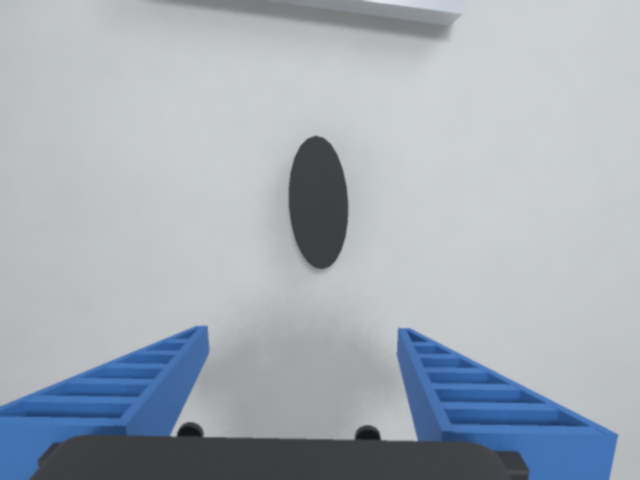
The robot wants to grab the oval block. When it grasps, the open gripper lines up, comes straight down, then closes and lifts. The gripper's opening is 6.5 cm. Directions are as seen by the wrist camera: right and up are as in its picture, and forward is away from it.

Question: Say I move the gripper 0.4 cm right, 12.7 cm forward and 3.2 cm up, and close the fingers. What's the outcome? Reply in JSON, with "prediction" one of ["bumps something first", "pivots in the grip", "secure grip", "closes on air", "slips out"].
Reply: {"prediction": "secure grip"}

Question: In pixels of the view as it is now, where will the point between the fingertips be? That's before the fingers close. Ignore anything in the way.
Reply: (317, 243)

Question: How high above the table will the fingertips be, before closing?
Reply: 0.4 cm
